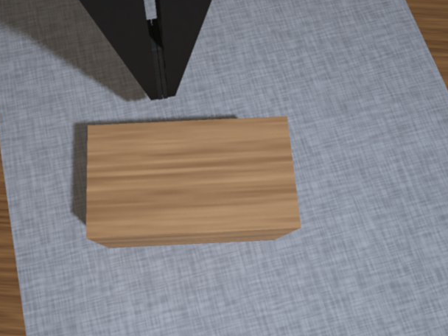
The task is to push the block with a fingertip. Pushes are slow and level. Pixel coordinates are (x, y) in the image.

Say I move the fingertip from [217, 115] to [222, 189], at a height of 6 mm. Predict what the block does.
It slides, and turns clockwise by about 15° (seen from above).

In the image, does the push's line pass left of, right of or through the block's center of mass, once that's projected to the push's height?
Right of it
